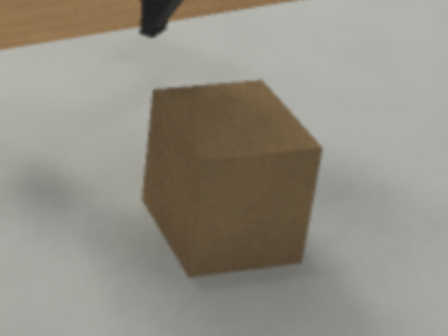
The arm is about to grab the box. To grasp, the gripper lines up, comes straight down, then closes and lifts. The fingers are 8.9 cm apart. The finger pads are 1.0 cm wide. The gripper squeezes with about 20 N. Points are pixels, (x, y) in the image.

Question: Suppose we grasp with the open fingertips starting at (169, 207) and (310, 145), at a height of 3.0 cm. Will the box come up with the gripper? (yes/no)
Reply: yes
